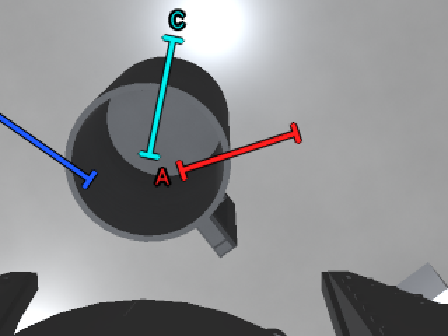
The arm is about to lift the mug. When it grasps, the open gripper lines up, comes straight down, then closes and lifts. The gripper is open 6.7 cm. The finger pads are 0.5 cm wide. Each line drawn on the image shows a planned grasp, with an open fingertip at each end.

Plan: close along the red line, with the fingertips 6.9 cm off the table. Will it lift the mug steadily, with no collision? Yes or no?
Yes
